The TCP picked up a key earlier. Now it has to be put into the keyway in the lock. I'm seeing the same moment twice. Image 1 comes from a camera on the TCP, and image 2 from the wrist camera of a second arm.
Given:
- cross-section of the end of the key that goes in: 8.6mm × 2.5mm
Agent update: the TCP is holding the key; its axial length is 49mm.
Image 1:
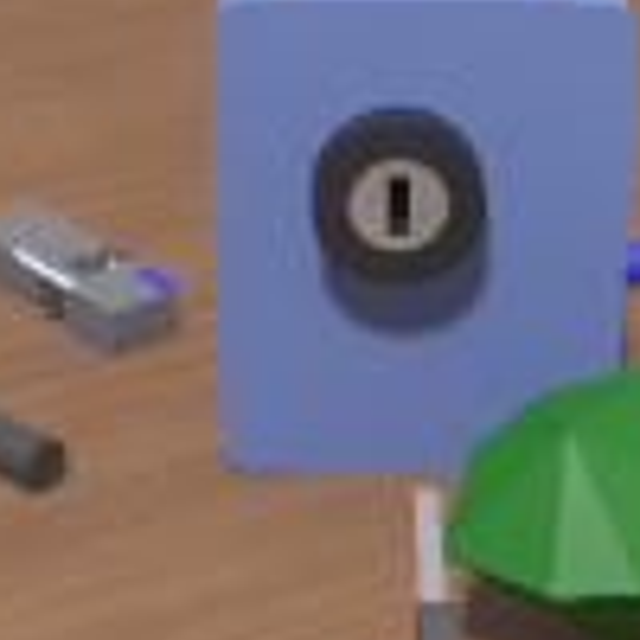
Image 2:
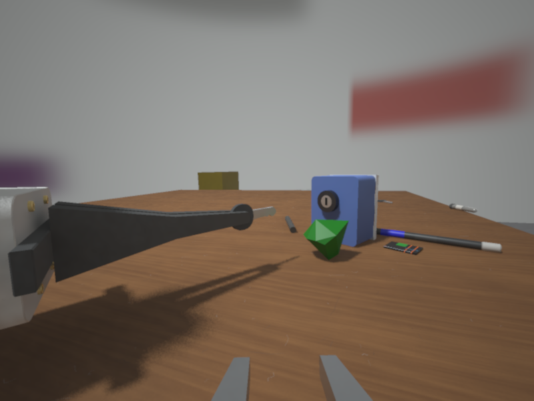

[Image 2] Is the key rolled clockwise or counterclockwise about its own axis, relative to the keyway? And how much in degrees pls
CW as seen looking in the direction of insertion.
Hard to tell from this view: somewhere between 24.0 degrees clockwise and 5.0 degrees counterclockwise. A closer look or another angle would help.
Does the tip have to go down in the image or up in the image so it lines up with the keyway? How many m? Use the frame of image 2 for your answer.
Down, 0.0001 m
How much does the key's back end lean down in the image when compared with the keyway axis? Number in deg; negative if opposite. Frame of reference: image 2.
-0.1
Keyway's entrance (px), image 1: [399, 206]
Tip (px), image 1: [423, 509]
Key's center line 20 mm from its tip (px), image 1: [430, 614]
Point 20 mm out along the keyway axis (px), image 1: [403, 263]
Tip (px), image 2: [275, 210]
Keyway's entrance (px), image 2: [326, 201]
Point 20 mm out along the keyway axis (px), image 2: [316, 203]
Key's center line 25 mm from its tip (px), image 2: [254, 214]
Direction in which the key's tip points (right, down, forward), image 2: [0.76, -0.10, 0.64]
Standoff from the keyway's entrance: 0.0838 m
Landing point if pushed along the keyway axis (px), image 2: [326, 201]
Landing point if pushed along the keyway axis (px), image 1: [400, 204]
